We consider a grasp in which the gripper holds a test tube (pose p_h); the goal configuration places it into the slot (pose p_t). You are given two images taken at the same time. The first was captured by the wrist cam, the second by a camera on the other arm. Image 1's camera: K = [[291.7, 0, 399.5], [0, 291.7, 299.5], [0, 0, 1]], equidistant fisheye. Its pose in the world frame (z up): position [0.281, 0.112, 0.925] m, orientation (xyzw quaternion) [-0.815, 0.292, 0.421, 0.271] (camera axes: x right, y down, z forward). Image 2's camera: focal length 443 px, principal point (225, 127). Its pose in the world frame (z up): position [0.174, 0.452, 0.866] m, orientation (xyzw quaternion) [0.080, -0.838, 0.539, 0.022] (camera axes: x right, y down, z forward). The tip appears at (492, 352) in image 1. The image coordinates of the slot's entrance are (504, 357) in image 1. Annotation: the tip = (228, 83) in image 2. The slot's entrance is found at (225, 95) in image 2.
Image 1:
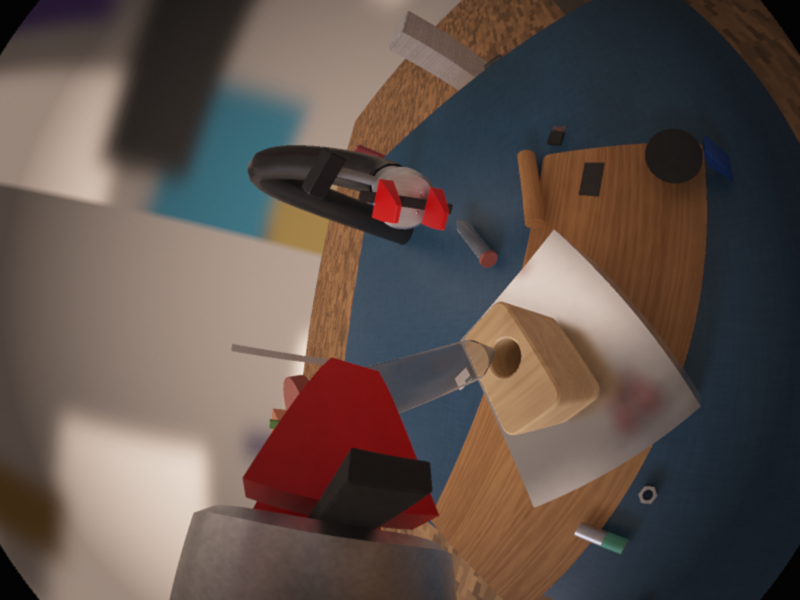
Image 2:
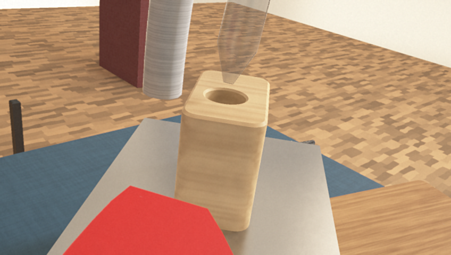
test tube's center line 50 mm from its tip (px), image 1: (439, 371)
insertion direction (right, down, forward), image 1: [0.84, 0.20, 0.50]
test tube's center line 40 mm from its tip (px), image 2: (244, 17)
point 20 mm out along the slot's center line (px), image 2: (229, 64)
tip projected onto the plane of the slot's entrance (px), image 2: (226, 98)
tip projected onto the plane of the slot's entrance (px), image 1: (501, 353)
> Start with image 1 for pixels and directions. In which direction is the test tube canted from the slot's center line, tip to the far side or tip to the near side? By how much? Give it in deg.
far side, 8 degrees
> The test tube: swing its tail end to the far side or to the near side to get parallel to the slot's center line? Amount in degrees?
far side, 8 degrees
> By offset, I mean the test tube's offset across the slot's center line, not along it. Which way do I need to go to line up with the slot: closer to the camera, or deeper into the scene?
Closer to the camera.
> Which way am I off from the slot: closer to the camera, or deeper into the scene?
Deeper into the scene.
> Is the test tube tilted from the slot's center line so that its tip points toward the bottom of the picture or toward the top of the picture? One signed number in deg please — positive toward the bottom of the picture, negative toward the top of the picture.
-16
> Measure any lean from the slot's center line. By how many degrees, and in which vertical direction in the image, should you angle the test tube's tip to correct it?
16° down
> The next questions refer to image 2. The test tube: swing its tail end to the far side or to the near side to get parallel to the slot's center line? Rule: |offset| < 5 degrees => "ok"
near side
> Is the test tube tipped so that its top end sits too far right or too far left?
right
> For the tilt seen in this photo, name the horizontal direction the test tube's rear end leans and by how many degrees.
Right, 6°
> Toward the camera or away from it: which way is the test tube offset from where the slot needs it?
Toward
